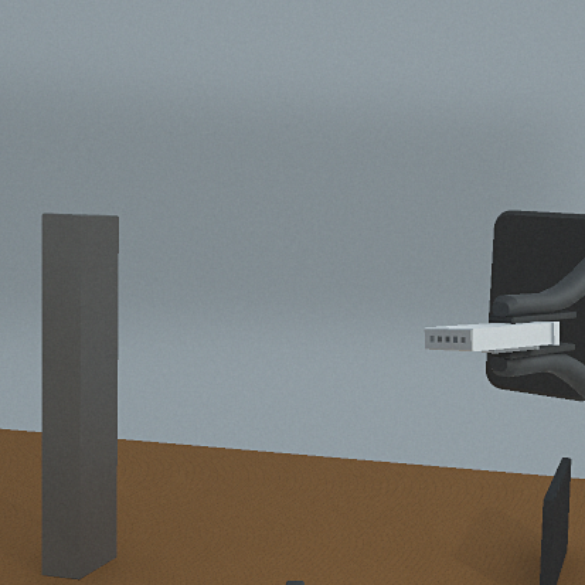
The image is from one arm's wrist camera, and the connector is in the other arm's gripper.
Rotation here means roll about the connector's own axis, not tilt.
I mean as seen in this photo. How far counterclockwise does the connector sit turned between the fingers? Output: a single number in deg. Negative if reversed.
5
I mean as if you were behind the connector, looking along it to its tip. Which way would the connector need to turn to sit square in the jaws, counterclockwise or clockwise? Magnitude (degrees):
Counterclockwise, 5°
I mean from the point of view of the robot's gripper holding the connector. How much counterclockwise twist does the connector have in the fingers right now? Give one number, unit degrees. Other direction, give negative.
-5
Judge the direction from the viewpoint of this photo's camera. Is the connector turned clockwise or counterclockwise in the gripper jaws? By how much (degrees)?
Counterclockwise, 5°
